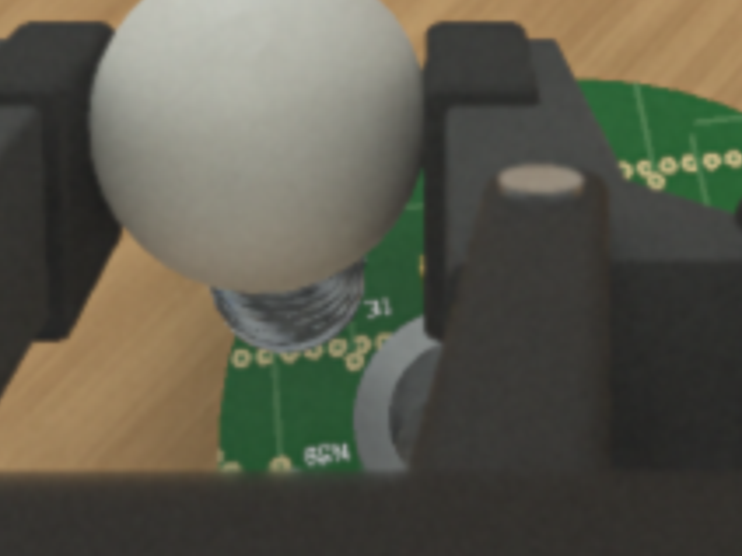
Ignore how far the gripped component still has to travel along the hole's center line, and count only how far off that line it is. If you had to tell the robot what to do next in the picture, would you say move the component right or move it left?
I'd say move it right.

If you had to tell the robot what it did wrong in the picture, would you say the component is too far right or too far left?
I'd say it's too far left.

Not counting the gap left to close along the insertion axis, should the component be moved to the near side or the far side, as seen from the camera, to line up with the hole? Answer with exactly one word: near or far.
near
